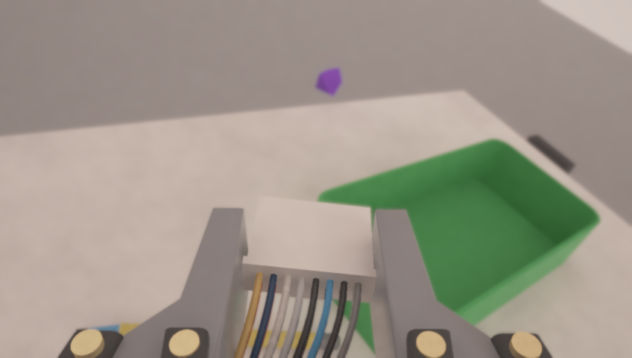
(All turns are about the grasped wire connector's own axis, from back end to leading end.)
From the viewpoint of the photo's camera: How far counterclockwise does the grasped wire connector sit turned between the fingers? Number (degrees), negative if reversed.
-5
